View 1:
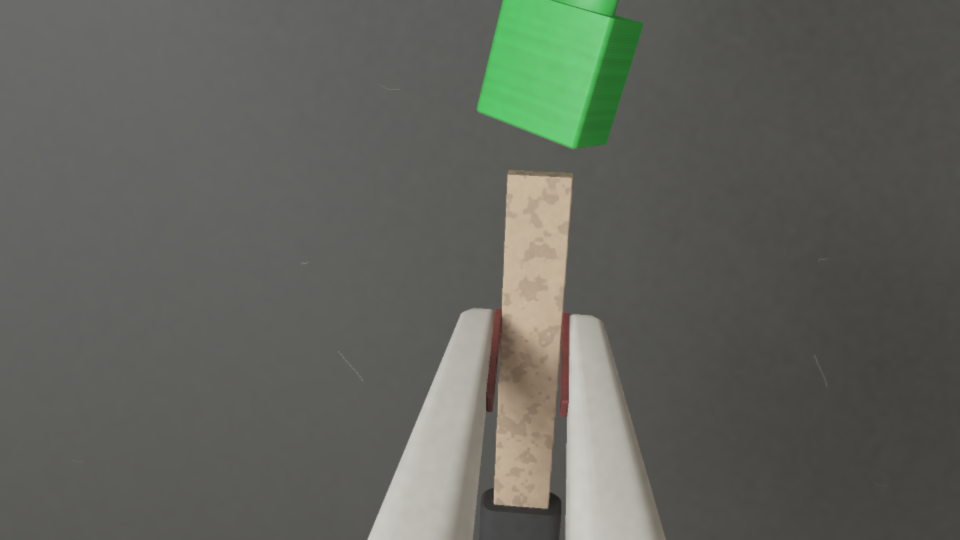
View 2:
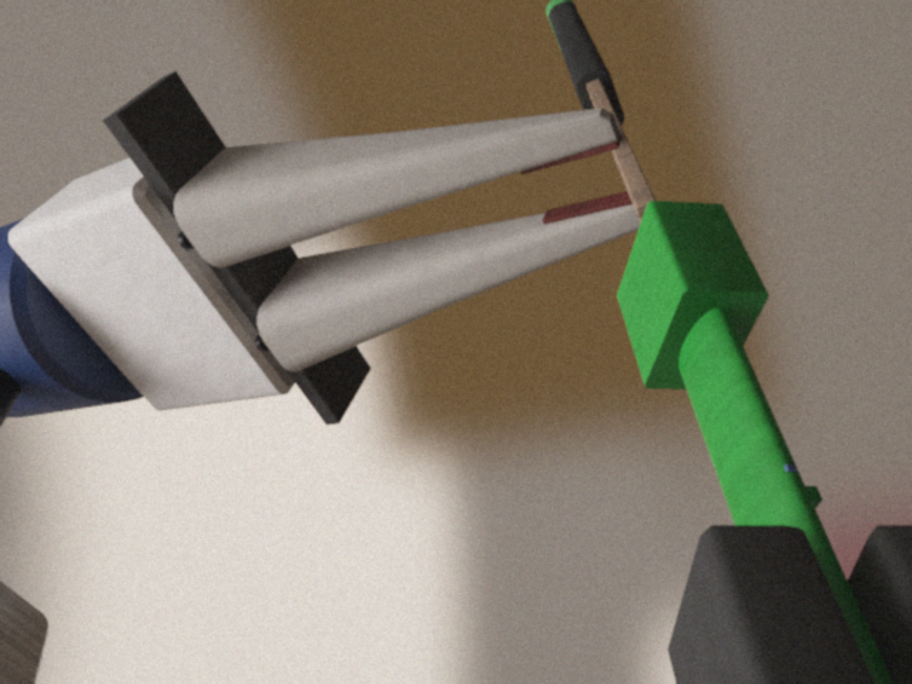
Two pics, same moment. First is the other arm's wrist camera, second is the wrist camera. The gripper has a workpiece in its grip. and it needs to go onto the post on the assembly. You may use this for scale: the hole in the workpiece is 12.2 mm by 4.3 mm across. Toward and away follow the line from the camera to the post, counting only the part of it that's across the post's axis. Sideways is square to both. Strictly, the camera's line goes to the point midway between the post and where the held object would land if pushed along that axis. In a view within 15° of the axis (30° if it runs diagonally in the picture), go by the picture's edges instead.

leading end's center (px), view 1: [541, 128]
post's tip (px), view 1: [540, 173]
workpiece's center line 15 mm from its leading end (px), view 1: [565, 39]
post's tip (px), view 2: [656, 232]
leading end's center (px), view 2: [667, 252]
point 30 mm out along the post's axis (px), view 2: [698, 330]
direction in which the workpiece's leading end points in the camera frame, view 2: [-0.06, -0.72, 0.69]
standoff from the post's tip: 7.9 mm
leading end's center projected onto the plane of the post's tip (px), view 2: [657, 230]
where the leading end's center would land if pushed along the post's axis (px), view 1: [538, 173]

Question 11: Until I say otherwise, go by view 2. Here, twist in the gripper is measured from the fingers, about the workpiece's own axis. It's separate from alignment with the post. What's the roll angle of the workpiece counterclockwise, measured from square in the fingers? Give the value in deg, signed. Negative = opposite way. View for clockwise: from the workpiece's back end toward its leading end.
-5

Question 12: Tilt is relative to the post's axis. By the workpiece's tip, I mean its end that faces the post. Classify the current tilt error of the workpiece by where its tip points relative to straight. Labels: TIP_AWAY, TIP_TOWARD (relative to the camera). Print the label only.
TIP_TOWARD

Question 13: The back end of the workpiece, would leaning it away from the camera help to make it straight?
No

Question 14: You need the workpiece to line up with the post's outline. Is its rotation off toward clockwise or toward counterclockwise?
It's off toward clockwise.

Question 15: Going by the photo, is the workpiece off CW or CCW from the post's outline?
It's off 31° CW.

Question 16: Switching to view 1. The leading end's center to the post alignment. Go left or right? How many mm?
right, 0.3 mm
